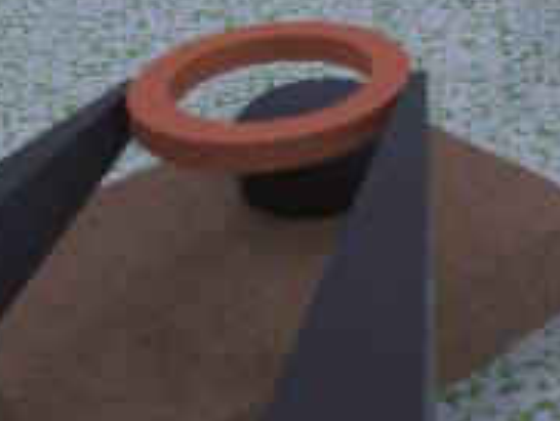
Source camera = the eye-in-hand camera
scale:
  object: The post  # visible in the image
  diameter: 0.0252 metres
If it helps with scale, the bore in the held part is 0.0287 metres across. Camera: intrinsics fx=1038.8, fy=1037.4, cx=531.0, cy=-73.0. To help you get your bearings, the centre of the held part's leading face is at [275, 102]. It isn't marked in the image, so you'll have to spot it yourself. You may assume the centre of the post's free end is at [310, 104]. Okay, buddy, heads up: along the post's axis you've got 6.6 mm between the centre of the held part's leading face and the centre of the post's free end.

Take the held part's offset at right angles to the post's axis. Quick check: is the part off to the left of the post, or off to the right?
It's off to the left.

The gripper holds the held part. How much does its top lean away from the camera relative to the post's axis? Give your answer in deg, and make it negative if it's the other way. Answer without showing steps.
-2

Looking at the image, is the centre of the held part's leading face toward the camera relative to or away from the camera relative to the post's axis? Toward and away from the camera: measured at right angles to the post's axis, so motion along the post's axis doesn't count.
toward

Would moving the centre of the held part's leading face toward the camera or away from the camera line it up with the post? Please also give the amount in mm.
away, 12 mm
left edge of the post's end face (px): [242, 114]
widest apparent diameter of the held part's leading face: 284 px
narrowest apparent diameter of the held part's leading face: 122 px
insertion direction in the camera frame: [0.04, 0.96, 0.27]
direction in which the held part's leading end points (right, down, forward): [0.01, 0.95, 0.30]
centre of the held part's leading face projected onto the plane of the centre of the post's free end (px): [280, 143]
